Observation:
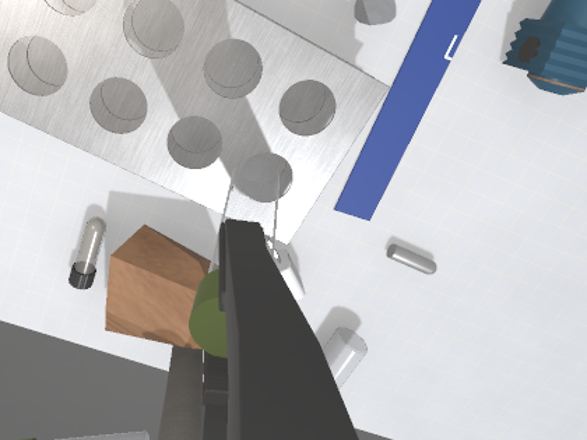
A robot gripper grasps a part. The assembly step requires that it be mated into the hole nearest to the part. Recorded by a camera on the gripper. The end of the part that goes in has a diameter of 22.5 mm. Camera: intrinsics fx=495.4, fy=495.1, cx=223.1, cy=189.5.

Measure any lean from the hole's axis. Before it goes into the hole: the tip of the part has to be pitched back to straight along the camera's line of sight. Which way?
Away from the lens
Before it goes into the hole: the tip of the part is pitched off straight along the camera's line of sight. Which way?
Toward the lens
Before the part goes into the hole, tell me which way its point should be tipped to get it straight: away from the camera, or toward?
Away
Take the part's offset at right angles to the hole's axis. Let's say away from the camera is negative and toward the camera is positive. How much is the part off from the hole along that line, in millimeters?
+1.8 mm
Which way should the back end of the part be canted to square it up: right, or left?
It should be canted right.
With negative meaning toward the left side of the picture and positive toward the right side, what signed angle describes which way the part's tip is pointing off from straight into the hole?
+9.9°
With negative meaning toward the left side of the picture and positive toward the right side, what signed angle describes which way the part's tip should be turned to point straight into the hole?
-9.9°
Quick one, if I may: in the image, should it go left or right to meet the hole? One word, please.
right
